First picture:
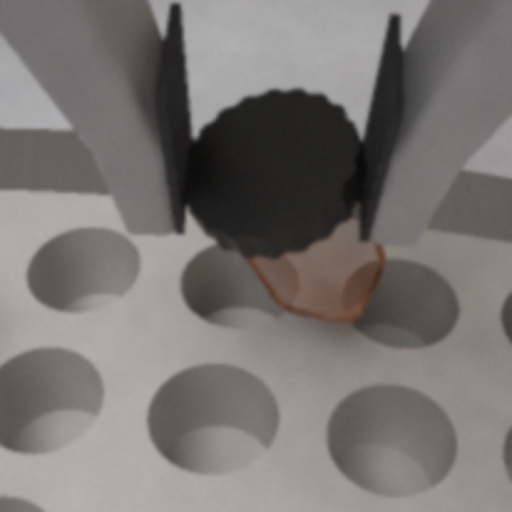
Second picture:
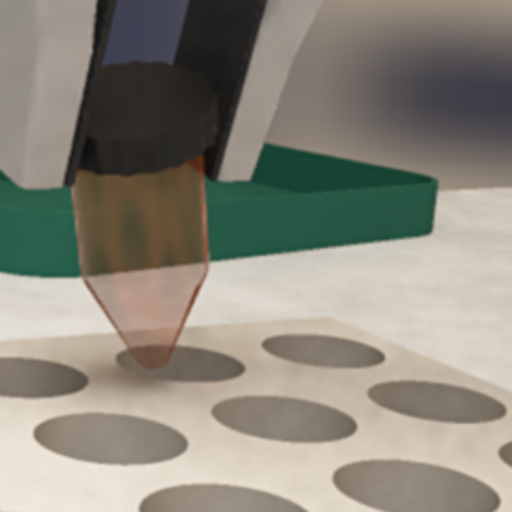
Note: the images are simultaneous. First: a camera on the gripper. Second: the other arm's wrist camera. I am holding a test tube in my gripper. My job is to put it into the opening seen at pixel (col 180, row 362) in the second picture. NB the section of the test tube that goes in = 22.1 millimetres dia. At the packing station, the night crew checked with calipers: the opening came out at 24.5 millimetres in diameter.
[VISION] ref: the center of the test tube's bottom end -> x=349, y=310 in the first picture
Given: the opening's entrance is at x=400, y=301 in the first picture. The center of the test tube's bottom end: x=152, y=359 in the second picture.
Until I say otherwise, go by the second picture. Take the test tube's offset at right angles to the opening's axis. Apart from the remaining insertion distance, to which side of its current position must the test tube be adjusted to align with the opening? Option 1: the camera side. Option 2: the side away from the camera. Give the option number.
2
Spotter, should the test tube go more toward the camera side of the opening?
No
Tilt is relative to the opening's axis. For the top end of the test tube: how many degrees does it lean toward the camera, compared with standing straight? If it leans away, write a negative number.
+21.8°
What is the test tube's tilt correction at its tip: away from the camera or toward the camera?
The tip needs 21.8° toward the camera.
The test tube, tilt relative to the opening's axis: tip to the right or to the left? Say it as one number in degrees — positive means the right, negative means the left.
7.4
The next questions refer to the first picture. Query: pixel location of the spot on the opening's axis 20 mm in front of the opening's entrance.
x=416, y=235
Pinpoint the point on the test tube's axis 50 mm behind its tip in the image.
x=271, y=167
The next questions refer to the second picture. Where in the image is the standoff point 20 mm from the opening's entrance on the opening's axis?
x=189, y=259
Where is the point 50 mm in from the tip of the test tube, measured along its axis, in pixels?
x=131, y=112
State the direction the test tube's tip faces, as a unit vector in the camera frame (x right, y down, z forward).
[0.09, 0.83, 0.54]
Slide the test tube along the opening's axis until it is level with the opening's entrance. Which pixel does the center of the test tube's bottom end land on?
x=151, y=378
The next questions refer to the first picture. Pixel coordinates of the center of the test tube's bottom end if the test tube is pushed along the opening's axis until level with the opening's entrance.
x=347, y=321
